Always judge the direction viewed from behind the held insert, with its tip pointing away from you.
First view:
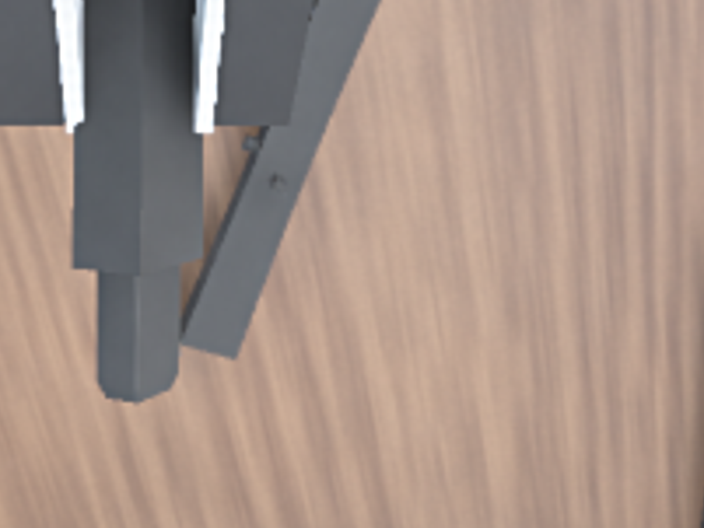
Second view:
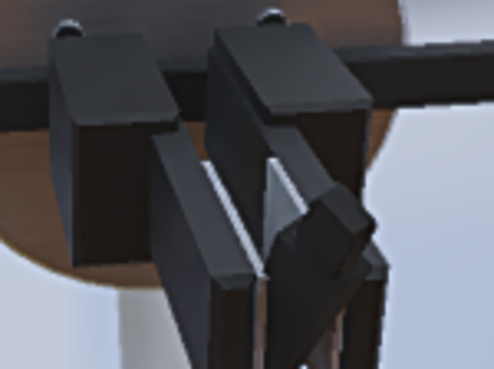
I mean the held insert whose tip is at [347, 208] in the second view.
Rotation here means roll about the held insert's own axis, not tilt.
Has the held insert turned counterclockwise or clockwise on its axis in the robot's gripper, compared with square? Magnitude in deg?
31 degrees clockwise
